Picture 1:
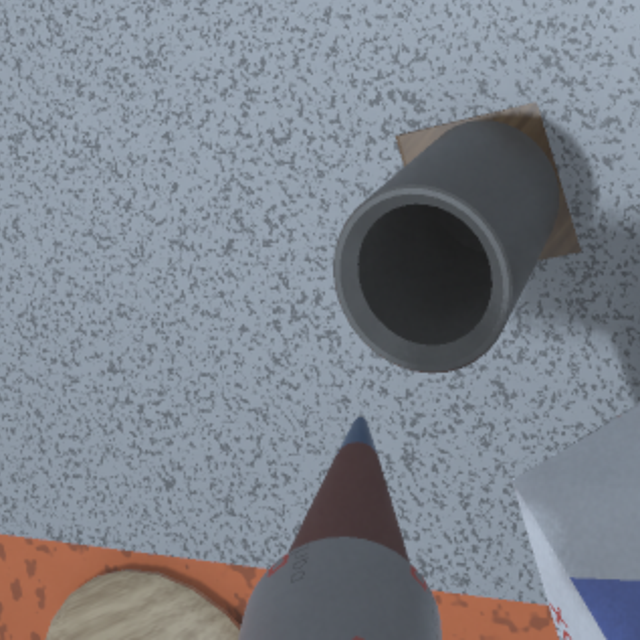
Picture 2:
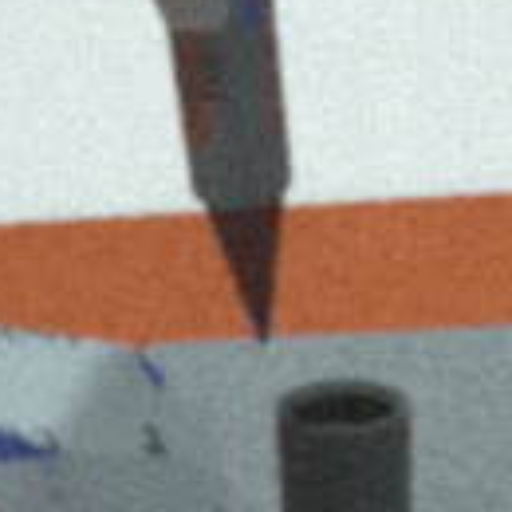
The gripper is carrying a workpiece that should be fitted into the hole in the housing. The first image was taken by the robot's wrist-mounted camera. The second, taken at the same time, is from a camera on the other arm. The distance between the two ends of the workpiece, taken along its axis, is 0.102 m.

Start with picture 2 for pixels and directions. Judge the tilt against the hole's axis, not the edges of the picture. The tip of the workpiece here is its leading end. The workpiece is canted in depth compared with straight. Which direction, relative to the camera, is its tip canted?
Away from the camera

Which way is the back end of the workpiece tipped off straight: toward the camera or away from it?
The back end is tipped toward the camera.

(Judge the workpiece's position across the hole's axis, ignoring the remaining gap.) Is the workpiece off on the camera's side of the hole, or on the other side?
the other side

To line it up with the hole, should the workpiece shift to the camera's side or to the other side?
the camera's side

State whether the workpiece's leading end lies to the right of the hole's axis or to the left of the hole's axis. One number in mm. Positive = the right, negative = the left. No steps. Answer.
-14.6

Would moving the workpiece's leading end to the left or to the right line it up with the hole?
right

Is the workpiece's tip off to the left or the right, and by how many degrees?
The right, 3°

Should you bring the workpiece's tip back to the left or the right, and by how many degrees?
The left, 3°
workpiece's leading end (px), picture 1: [360, 424]
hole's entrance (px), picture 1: [419, 279]
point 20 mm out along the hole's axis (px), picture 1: [370, 342]
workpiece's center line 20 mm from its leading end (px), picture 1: [351, 523]
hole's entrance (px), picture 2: [342, 402]
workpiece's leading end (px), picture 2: [264, 342]
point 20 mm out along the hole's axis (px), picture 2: [338, 304]
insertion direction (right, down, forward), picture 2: [0.03, 0.98, 0.22]
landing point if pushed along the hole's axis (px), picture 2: [267, 391]
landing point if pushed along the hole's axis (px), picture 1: [385, 386]

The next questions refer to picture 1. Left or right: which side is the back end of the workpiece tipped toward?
Right

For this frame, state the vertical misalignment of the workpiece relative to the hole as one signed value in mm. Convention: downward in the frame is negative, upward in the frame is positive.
-15.8 mm

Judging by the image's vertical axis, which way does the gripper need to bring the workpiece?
Up
